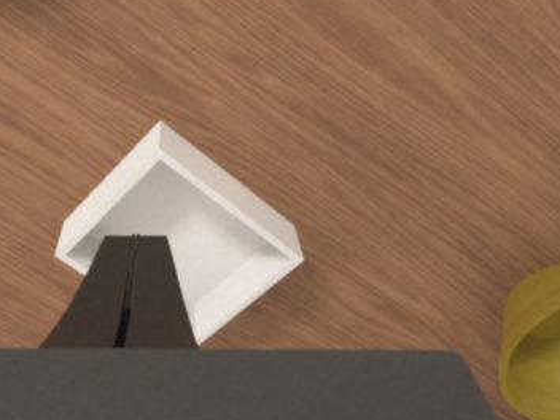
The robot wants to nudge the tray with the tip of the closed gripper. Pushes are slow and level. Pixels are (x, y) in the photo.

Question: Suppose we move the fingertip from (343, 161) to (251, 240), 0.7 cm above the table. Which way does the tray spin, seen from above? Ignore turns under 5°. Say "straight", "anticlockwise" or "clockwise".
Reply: clockwise
